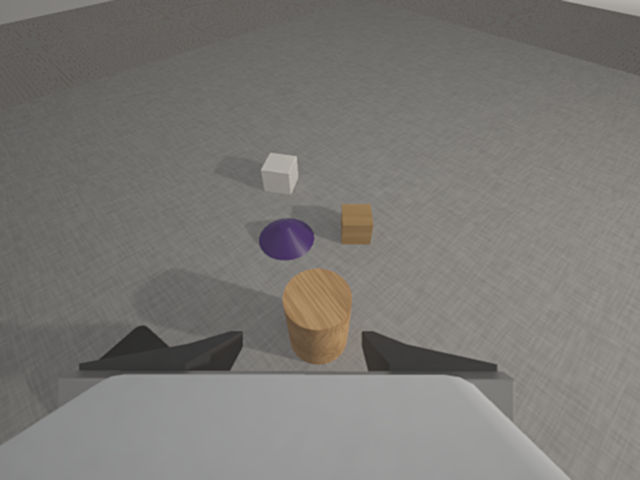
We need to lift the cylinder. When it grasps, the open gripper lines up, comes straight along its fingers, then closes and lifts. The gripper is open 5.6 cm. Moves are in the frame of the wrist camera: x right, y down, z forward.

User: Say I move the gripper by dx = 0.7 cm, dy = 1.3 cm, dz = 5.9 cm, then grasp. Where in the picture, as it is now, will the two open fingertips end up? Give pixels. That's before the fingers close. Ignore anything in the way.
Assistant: [274, 332] and [361, 332]

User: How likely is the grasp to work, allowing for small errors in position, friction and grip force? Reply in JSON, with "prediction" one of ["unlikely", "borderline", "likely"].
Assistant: {"prediction": "likely"}

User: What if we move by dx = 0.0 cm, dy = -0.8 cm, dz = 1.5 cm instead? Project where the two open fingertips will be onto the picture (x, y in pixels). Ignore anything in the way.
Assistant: [249, 314] and [358, 314]

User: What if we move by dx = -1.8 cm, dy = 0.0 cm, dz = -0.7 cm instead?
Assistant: [200, 343] and [324, 343]

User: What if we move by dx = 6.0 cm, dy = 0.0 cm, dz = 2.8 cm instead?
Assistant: [363, 323] and [463, 323]

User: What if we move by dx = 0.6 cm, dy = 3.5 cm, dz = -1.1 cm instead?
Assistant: [250, 424] and [377, 424]
